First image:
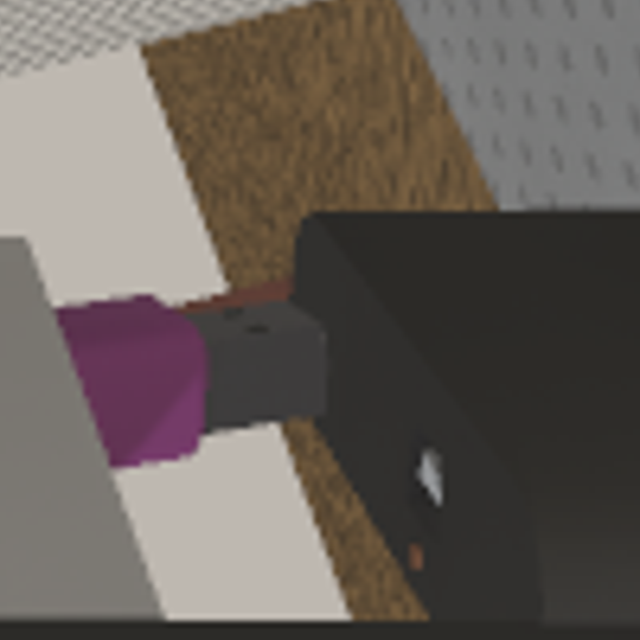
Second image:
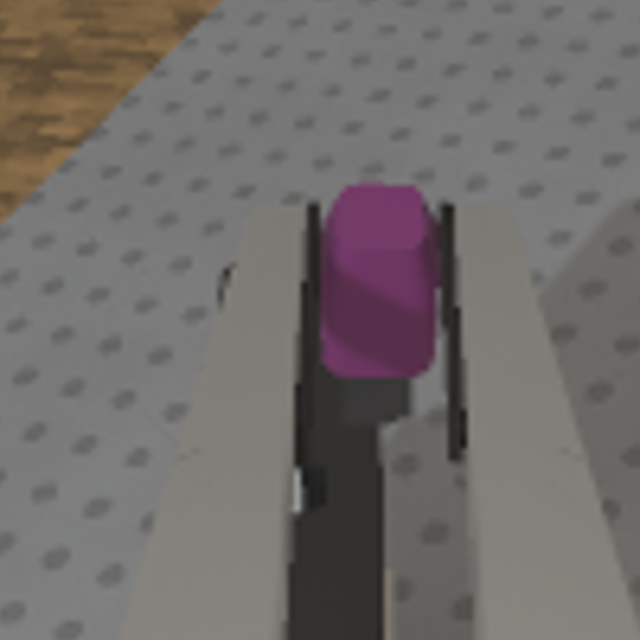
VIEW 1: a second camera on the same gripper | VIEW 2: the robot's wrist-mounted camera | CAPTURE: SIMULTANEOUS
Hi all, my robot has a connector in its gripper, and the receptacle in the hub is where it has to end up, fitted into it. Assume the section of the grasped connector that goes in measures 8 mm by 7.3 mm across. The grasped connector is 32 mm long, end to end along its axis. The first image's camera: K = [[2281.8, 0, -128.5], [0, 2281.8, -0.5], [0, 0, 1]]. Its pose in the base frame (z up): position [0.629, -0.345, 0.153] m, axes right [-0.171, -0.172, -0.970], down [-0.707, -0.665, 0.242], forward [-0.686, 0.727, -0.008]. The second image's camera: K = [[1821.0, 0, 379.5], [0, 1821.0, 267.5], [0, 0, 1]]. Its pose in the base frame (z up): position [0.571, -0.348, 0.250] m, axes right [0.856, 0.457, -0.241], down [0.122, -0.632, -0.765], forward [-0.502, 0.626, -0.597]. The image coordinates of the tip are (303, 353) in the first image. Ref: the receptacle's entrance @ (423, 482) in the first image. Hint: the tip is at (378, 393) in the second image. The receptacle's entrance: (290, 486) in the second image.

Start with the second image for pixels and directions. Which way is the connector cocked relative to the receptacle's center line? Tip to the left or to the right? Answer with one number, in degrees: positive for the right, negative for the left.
0.2

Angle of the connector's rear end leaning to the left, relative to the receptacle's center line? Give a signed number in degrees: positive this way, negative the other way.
0.2

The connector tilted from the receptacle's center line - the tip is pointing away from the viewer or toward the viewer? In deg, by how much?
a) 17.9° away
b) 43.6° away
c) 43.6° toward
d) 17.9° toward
a

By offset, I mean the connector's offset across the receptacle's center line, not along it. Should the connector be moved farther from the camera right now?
No

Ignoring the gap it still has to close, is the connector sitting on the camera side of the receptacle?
No

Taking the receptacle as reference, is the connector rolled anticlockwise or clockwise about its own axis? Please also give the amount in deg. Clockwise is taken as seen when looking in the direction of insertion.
Hard to tell from this view: somewhere between 20.0° clockwise and 9.0° anticlockwise. A closer look or another angle would help.
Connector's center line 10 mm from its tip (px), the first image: (195, 370)
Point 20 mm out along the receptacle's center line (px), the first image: (179, 488)
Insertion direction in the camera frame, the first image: [1.00, -0.01, 0.07]
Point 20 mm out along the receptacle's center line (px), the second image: (284, 345)
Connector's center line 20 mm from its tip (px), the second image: (379, 290)
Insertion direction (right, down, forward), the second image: [0.00, 0.79, 0.62]
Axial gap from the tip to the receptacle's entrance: 9.3 mm
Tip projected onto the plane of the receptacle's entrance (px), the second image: (378, 456)
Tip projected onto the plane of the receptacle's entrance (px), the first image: (414, 351)
